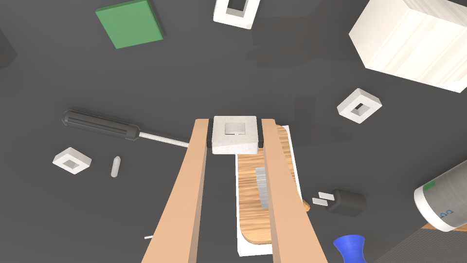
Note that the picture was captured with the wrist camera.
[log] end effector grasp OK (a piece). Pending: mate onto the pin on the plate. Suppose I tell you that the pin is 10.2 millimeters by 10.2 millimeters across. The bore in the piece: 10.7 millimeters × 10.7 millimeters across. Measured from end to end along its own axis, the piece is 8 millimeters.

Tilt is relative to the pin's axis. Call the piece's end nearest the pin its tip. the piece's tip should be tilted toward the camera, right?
no
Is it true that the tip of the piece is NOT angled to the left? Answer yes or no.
no
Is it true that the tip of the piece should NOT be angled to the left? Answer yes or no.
yes
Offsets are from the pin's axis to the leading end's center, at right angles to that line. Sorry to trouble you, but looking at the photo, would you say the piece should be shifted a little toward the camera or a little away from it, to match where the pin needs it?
toward
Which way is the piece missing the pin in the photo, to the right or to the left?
It's missing it to the left.
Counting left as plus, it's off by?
13 mm
